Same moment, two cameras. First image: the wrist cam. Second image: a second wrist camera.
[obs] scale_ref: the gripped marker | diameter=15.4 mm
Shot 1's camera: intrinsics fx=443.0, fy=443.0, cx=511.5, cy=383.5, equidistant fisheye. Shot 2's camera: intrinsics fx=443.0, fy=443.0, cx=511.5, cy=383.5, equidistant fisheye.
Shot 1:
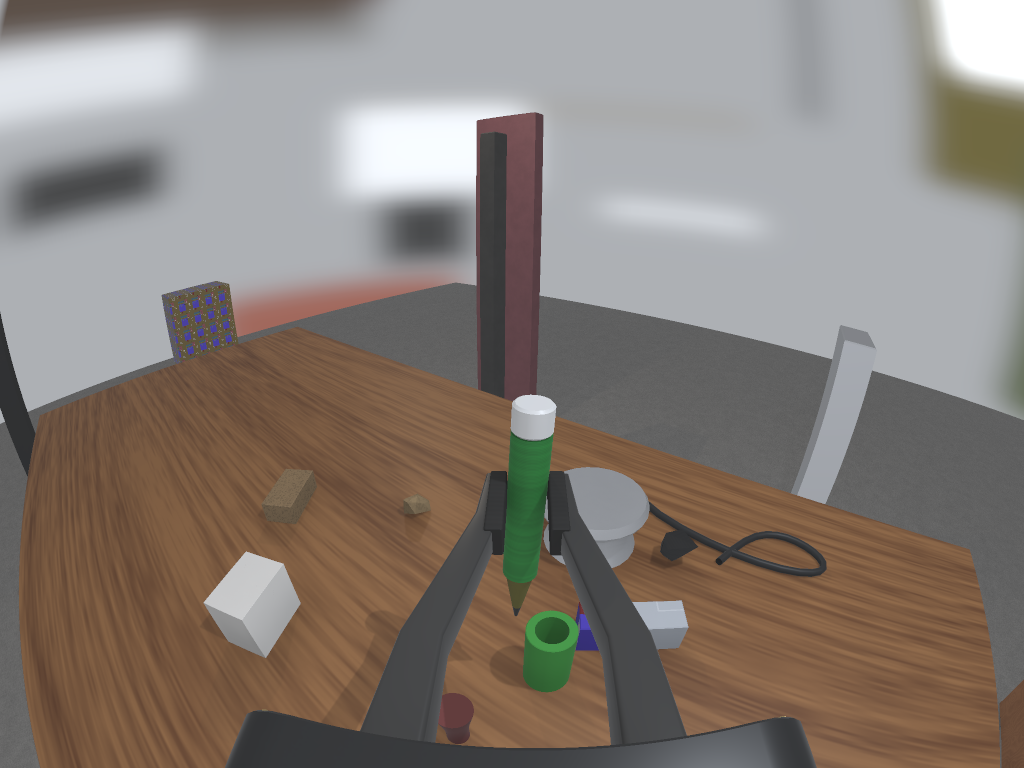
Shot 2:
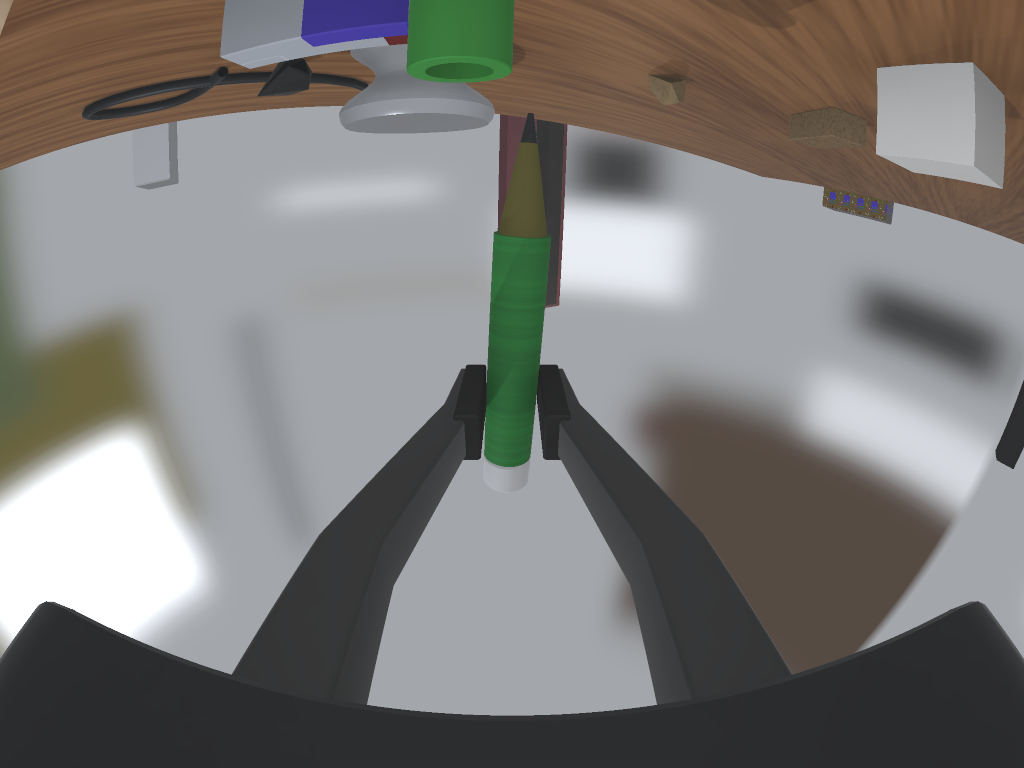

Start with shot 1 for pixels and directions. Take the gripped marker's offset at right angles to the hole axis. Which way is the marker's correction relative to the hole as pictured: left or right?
Right
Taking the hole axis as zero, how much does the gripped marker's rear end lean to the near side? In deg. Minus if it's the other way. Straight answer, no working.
-1
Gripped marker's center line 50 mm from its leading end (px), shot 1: x=522, y=542
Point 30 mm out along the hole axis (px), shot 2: x=457, y=180
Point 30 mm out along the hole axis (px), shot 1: x=556, y=594
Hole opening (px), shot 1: x=552, y=630
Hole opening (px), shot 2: x=459, y=71
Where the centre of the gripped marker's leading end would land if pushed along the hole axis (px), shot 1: x=515, y=628
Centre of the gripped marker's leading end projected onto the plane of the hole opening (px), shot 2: x=531, y=72
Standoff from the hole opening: 11.4 mm
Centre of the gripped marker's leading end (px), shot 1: x=515, y=615
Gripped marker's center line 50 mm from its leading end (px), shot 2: x=518, y=295
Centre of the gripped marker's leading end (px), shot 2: x=530, y=113
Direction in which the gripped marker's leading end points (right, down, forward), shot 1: [-0.05, 0.93, 0.37]
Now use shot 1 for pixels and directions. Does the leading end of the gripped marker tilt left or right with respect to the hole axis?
Left
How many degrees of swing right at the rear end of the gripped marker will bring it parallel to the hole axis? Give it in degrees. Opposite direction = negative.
-2
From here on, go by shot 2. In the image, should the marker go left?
Yes
